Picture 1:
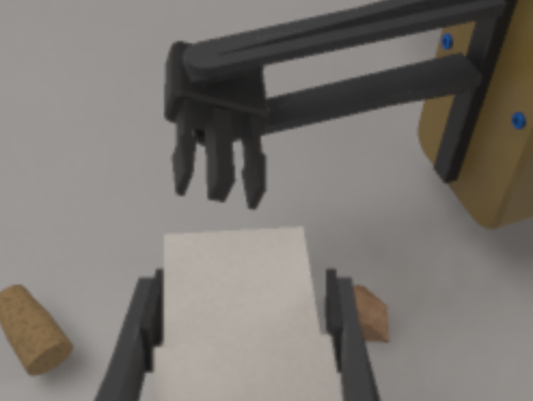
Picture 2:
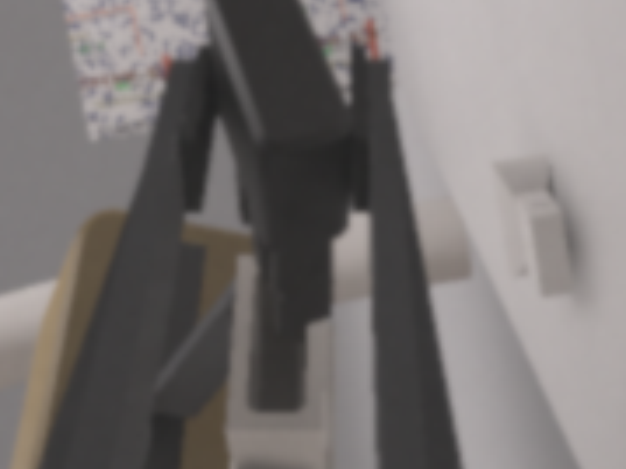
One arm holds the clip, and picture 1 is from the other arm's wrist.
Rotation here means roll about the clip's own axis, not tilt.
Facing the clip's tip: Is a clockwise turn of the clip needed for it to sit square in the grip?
no
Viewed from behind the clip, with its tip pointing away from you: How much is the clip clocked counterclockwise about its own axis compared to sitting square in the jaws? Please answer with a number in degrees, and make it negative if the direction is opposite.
20
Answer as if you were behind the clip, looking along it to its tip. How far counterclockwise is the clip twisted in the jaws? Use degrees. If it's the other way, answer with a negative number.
20
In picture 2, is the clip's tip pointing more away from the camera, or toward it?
away
